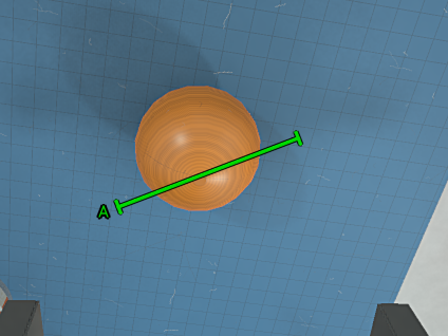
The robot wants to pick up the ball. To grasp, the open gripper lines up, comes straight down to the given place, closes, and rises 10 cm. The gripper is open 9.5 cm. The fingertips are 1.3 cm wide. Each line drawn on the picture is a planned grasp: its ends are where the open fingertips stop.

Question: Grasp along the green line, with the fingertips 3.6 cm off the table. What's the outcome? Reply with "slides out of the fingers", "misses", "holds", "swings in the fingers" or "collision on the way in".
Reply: holds
